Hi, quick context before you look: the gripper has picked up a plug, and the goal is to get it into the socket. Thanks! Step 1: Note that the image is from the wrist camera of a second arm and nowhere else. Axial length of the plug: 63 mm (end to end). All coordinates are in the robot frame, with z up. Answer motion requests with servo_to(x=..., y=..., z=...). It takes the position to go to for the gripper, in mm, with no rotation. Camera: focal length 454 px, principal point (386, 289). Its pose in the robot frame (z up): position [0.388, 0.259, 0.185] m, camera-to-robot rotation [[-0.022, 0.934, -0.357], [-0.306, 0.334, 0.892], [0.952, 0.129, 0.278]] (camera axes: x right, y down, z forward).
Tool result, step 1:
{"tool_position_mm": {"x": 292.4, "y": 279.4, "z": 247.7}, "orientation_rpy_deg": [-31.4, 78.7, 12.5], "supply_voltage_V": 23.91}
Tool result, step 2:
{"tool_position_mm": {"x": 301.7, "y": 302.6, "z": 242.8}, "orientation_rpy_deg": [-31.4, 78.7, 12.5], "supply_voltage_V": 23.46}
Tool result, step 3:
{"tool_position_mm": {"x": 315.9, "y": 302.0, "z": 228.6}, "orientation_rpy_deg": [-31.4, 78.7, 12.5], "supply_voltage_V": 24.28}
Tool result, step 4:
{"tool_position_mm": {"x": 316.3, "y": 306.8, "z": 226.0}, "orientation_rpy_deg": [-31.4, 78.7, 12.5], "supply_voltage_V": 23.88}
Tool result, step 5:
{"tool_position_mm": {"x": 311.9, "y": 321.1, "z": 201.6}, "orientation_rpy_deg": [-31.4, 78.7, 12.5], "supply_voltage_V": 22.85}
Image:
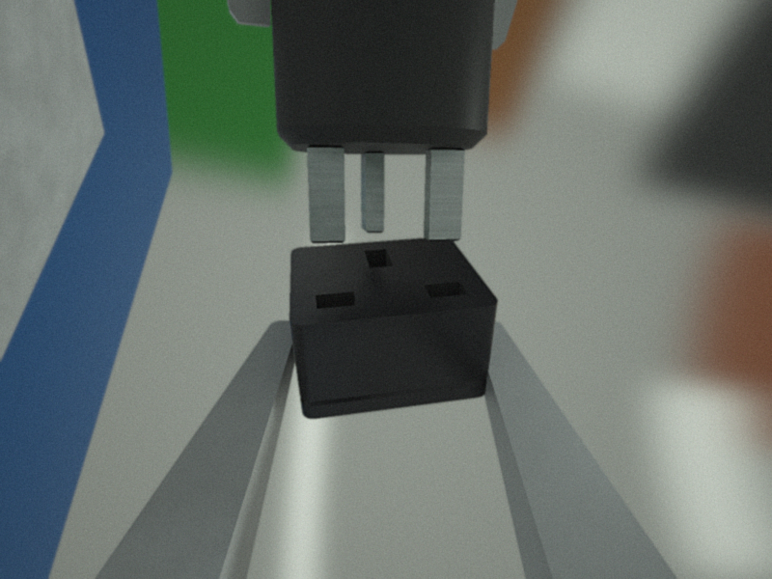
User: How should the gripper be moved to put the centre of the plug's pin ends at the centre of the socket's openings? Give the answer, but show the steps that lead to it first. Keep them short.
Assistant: Now at {"x": 311.9, "y": 321.1, "z": 201.6}
Move by {"x": 6.3, "y": 4.5, "z": 2.9}
x: 311.9 + 6.3 = 318.2
y: 321.1 + 4.5 = 325.6
z: 201.6 + 2.9 = 204.5
Final answer: servo_to(x=318.2, y=325.6, z=204.5)
